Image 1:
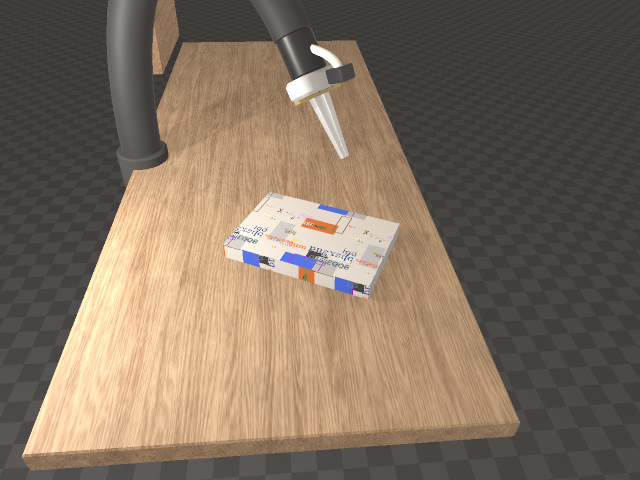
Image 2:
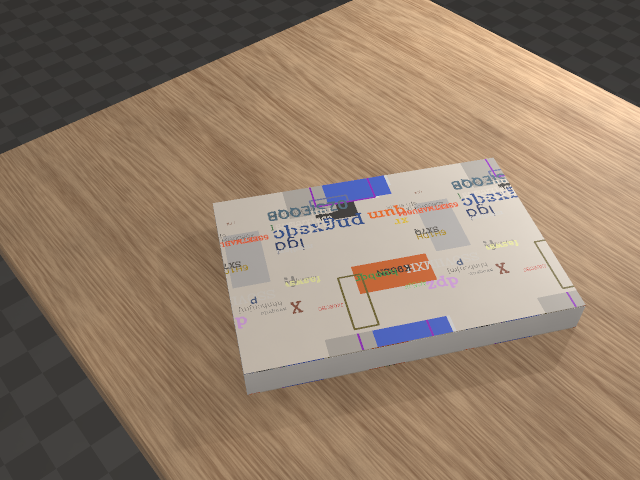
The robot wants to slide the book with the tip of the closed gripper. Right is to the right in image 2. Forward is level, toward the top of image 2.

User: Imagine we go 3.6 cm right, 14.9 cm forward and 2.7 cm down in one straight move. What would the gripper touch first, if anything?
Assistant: The book
